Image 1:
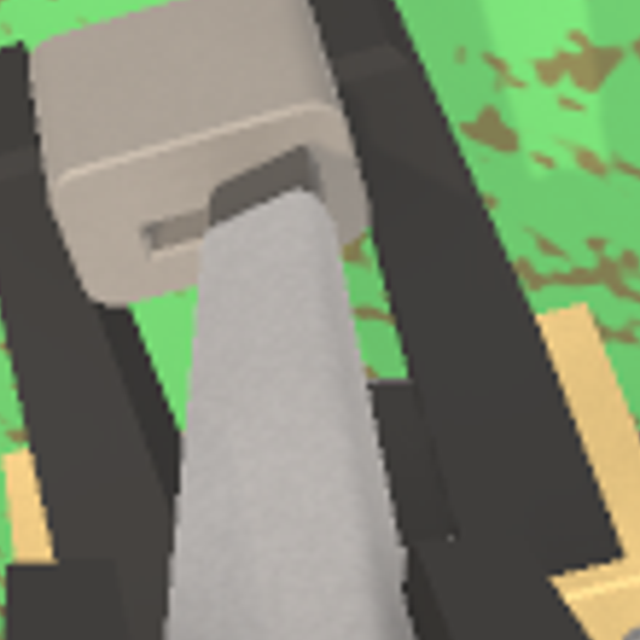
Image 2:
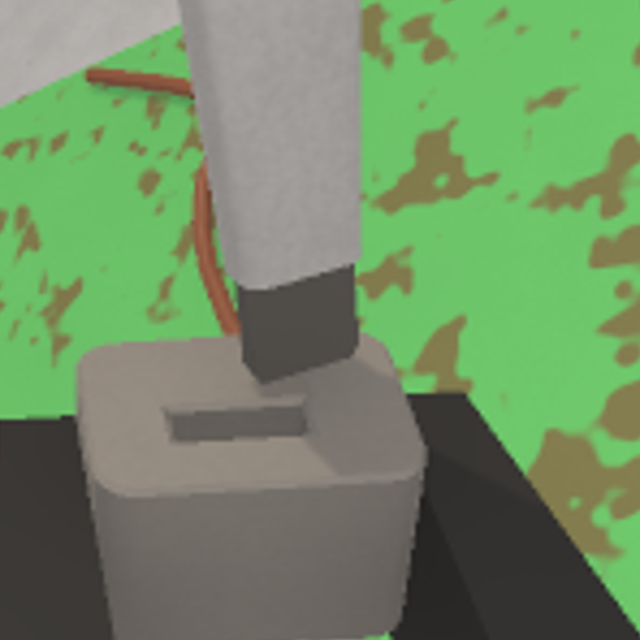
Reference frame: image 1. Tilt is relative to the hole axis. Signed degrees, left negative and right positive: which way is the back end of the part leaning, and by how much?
-6°
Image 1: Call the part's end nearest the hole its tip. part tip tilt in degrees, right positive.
6
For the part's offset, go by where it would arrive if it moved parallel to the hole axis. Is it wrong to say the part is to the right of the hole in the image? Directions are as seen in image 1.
No
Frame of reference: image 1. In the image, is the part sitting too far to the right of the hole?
Yes
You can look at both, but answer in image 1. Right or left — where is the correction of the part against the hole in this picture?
Left
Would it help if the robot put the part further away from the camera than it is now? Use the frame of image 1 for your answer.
Yes
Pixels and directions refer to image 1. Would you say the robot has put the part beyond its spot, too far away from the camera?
No
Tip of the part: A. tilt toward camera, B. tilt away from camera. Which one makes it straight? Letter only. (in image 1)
A
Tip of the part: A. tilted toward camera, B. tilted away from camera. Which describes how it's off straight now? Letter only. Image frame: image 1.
B
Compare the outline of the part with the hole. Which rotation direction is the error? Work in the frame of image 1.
Counterclockwise
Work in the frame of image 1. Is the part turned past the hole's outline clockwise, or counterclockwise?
counterclockwise
